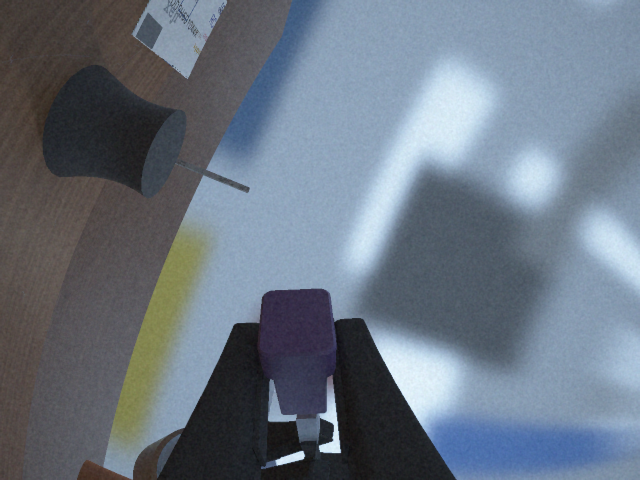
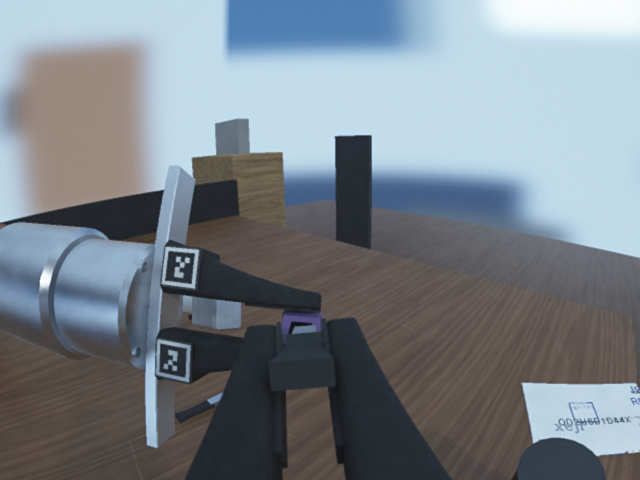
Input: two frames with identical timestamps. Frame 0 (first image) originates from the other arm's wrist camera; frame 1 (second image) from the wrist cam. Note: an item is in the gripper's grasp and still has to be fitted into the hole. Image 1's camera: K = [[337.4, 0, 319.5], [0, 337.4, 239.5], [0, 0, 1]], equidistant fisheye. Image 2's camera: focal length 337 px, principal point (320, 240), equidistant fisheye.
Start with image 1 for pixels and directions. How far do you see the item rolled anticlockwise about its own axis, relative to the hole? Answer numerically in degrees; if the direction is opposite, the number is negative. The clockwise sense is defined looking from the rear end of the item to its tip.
10

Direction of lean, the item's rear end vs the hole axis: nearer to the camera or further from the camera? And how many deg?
0 degrees

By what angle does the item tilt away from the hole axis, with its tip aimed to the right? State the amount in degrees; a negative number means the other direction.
0

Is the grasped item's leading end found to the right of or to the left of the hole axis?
Right

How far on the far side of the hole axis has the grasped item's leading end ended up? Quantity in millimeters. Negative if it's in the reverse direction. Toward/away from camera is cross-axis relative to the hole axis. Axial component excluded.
1.8

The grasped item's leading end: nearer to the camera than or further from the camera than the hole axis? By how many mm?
Further, 1.8 mm
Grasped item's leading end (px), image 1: (307, 407)
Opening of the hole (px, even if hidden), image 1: (303, 389)
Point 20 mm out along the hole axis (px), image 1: (306, 423)
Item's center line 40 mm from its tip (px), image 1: (312, 454)
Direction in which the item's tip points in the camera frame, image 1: [-0.01, -0.82, -0.57]
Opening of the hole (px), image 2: (300, 331)
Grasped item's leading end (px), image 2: (305, 334)
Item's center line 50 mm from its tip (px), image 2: (302, 369)
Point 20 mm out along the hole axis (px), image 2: (299, 338)
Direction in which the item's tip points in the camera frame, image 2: [-0.03, 0.16, 0.99]
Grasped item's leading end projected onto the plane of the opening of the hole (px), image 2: (306, 329)
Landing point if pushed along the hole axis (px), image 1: (305, 383)
